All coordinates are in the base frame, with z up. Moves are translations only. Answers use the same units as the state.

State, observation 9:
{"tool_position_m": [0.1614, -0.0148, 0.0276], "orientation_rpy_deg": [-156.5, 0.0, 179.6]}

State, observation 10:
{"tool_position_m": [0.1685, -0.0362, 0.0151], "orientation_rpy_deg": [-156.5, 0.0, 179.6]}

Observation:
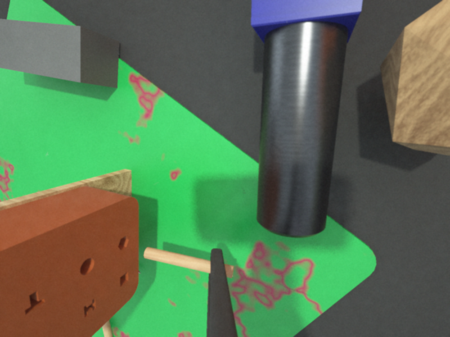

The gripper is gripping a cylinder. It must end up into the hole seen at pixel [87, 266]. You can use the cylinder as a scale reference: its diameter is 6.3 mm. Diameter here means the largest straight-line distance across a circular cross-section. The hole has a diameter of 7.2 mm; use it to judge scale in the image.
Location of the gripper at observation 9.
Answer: [0.1614, -0.0148, 0.0276]
